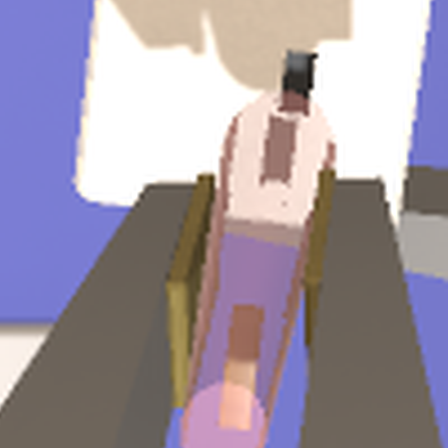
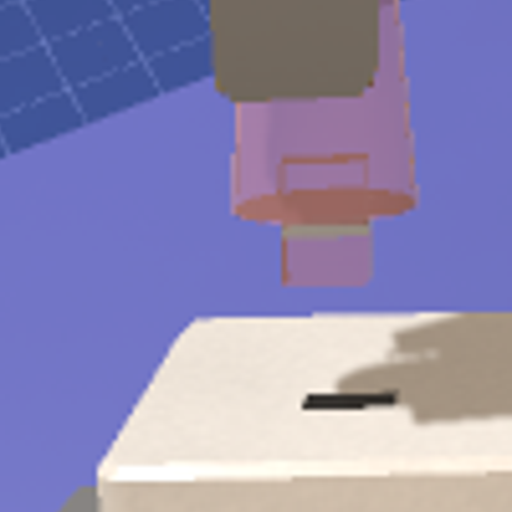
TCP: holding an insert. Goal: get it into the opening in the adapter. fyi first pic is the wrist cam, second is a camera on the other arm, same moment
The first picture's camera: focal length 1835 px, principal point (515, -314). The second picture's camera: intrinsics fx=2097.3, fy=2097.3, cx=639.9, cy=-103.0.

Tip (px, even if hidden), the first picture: (283, 131)
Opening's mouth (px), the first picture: (297, 83)
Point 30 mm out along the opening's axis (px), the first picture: (267, 249)
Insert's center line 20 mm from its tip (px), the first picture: (260, 246)
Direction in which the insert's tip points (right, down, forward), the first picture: [-0.04, -0.19, 0.98]
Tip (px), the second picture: (328, 281)
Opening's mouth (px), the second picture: (349, 401)
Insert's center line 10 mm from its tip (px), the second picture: (323, 125)
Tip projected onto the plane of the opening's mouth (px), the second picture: (332, 398)
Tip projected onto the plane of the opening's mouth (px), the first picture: (290, 94)
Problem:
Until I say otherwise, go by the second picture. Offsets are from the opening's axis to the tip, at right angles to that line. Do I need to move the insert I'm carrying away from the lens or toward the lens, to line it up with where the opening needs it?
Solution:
I need to move it toward the lens.
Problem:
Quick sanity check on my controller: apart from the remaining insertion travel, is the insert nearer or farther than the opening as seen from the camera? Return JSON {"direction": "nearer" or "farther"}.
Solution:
{"direction": "farther"}
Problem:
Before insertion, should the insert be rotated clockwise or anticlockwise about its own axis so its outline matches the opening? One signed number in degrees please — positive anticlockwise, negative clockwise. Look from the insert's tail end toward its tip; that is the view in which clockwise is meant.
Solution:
-1
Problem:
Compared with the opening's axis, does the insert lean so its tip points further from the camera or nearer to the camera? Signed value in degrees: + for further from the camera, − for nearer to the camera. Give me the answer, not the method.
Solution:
0
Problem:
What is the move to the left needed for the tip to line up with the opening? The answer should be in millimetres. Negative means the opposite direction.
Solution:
-1
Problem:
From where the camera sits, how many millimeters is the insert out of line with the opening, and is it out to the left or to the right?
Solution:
1 mm, to the left
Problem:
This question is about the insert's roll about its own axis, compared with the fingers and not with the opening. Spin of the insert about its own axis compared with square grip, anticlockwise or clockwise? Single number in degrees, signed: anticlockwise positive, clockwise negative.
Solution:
-9
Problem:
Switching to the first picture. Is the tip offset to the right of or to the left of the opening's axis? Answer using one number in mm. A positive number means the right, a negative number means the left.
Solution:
0
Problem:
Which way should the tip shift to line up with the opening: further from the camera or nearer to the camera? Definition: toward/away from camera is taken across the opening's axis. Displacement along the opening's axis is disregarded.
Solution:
Nearer
